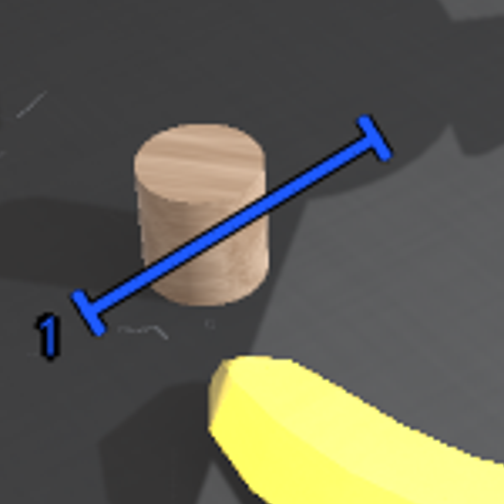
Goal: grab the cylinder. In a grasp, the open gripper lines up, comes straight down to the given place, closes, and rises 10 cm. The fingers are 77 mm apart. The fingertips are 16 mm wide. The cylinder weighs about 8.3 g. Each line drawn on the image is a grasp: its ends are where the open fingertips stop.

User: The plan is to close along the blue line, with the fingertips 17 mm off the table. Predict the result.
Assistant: It's held firmly, and lifts cleanly.
